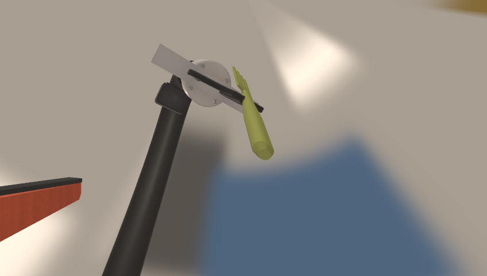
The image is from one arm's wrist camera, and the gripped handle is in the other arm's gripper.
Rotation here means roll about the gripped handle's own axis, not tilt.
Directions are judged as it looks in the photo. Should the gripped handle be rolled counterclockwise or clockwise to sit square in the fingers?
Counterclockwise
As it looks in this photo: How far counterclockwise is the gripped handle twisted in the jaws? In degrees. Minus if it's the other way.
-16
